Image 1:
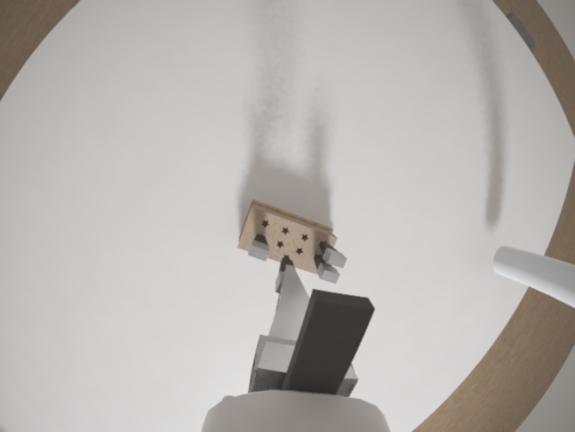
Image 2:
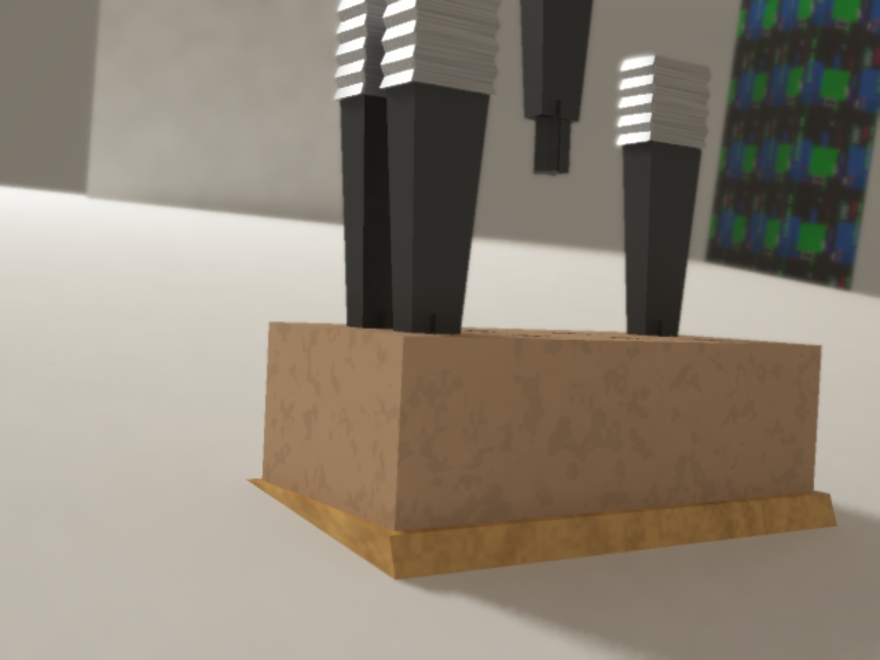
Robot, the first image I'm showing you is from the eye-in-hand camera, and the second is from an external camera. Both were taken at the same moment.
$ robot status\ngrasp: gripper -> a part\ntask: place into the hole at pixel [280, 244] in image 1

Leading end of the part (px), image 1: [286, 257]
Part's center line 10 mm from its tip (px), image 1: [286, 261]
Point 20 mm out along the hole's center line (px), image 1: [281, 250]
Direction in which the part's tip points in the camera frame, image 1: [-0.03, -0.20, 0.98]
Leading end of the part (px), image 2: [549, 173]
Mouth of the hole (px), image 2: [571, 333]
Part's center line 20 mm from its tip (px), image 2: [554, 63]
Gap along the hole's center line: 28.8 mm
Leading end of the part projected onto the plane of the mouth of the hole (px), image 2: [541, 332]
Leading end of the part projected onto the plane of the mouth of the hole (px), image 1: [284, 248]
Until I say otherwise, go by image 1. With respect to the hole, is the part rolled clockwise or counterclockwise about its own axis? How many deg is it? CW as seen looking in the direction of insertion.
Hard to tell from this view: somewhere between 17 deg clockwise and 13 deg counterclockwise. I'd look again from closer, or from another side.
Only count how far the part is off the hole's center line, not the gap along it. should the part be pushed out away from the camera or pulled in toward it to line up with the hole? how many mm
pulled in toward the camera, 4.7 mm
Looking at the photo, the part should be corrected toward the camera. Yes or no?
Yes
